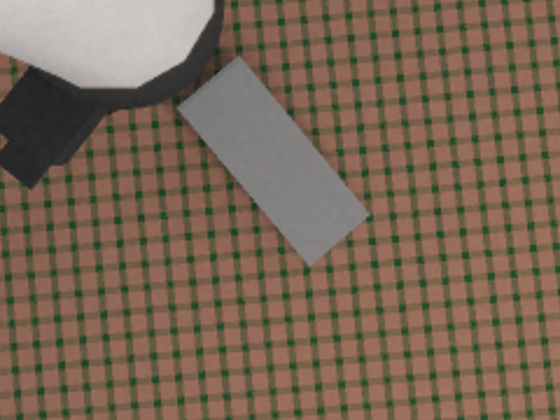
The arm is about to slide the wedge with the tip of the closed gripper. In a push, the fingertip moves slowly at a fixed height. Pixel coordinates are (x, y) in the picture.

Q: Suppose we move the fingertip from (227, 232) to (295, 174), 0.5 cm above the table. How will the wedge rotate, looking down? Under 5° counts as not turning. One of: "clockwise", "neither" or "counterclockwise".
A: counterclockwise
